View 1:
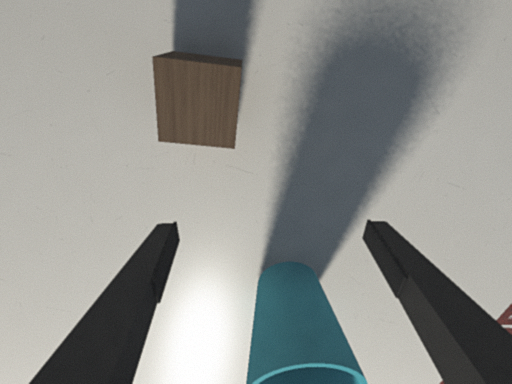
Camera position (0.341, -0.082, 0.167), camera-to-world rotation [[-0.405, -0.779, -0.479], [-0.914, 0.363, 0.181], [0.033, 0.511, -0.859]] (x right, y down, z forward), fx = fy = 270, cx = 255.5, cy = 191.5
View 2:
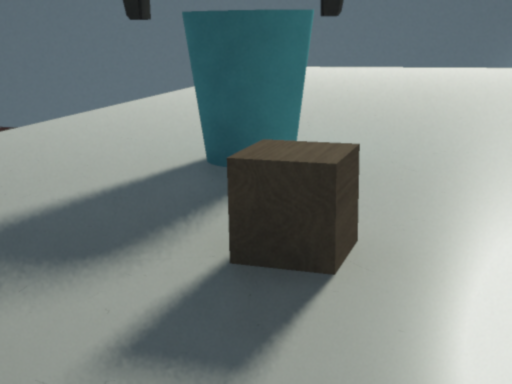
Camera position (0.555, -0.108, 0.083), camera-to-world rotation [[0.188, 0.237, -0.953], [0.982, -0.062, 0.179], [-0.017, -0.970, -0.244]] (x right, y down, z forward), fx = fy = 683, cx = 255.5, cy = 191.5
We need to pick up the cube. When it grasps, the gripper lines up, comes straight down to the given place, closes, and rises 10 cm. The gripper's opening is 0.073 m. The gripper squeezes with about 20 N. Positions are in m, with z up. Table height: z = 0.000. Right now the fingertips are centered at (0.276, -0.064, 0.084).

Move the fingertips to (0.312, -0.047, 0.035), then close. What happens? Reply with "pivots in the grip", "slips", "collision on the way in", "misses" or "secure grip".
secure grip
